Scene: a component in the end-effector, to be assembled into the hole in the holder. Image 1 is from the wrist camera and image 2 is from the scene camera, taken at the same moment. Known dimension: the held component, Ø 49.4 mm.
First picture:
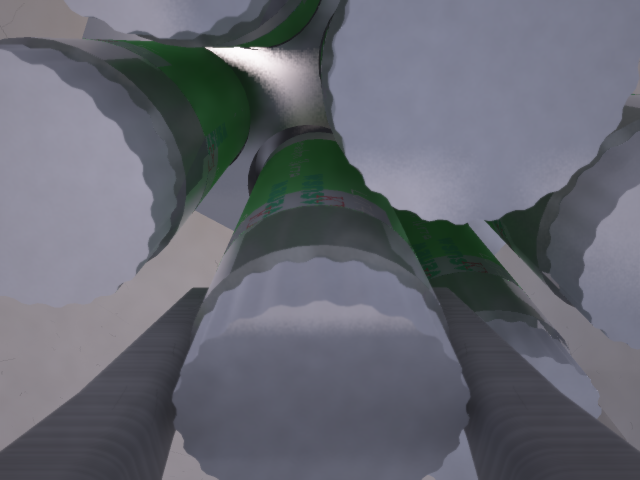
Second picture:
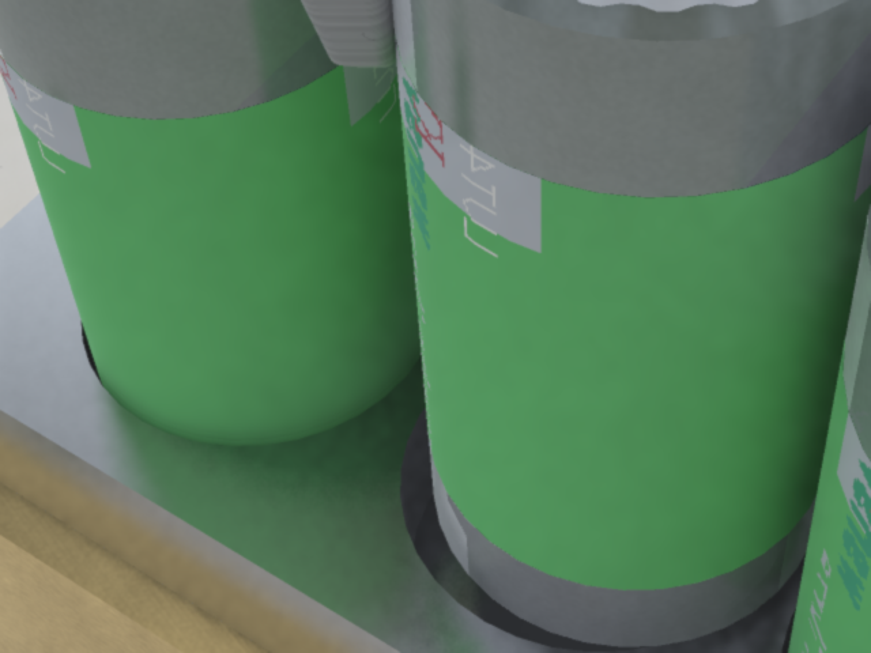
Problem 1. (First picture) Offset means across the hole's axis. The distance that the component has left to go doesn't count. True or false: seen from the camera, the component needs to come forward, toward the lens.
True
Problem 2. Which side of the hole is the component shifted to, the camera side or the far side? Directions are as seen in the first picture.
The far side, 1 mm.
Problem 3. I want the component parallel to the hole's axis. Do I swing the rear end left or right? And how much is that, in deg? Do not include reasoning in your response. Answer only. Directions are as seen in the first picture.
left, 1°
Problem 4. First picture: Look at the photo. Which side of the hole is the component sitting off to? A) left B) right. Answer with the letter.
B
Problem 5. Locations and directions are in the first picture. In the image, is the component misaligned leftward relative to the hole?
No
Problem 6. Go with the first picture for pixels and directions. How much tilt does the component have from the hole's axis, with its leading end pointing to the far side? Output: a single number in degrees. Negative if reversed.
0
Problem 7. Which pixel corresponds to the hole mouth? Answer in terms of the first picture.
(308, 187)
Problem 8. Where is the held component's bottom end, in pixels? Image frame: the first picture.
(317, 191)
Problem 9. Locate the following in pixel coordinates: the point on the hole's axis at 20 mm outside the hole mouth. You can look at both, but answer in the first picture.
(307, 204)
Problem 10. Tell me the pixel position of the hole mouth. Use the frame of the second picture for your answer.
(595, 478)
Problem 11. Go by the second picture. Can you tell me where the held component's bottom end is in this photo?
(625, 486)
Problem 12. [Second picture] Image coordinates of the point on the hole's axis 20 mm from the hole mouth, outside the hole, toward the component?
(597, 385)
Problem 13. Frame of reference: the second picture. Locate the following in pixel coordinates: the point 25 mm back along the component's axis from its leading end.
(631, 367)
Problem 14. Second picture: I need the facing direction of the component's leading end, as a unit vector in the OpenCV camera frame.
[0.04, 0.63, 0.78]
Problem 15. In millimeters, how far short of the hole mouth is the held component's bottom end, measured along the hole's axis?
0 mm
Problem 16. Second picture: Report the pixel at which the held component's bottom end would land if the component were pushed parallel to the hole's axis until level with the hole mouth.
(624, 488)
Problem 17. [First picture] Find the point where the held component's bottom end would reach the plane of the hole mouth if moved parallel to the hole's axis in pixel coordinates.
(317, 190)
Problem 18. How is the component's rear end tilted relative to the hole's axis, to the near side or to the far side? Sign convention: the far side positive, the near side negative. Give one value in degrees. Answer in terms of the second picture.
0
